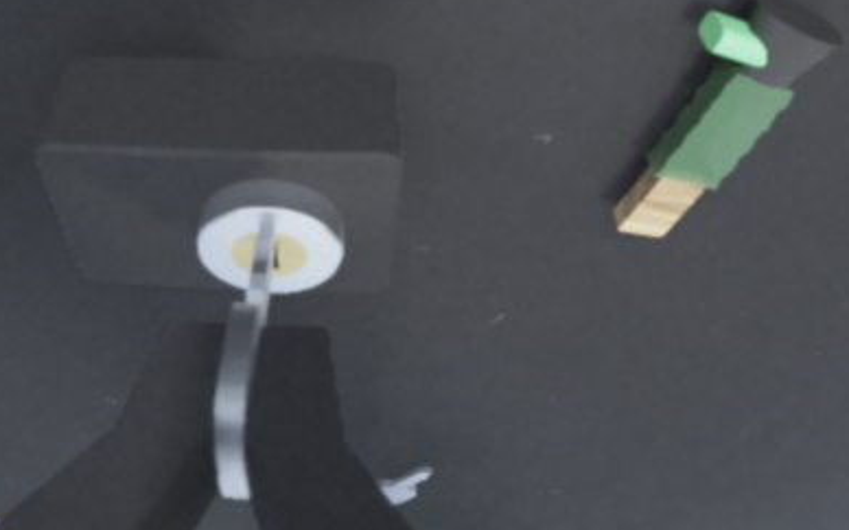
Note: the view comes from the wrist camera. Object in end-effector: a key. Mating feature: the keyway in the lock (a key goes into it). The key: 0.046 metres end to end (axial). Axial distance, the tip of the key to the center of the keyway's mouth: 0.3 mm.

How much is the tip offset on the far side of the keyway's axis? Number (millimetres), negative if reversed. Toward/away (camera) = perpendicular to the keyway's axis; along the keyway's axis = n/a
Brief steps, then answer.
Tip at [267, 226], keyway at [268, 255]
Gap along the axis ≈ 0.3 mm
Pushed straight in, it lands at [267, 224]
Its miss has a component of 30.1 px closer to the camera
Scale that way ≈ 3.42 px/mm
Offset = 30.1 / 3.42 = 8.8 mm
So: -8.8
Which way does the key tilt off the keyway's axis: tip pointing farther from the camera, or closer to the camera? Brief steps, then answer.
If it were straight, the key would be seen about 53° from end-on
It's seen about 47° from end-on
Its tail end leans 53 - 47 = 6° closer to the camera, so its tip points farther from the camera
So: Farther
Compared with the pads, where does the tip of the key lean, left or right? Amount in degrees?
2° right
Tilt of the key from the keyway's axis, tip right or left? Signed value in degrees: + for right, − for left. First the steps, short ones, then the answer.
Tip at [267, 226]
30 mm back along its center line: [246, 377]
If it were straight, that would be at [255, 388]
The difference has a component of 9.4 px left
At about 7.06 px/mm, that's 9.4 / 7.06 = 1.3 mm
Its tail end leans asin(1.3 / 30) = 2° that way, so its tip points right
So: 2
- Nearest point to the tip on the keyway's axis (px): [268, 256]
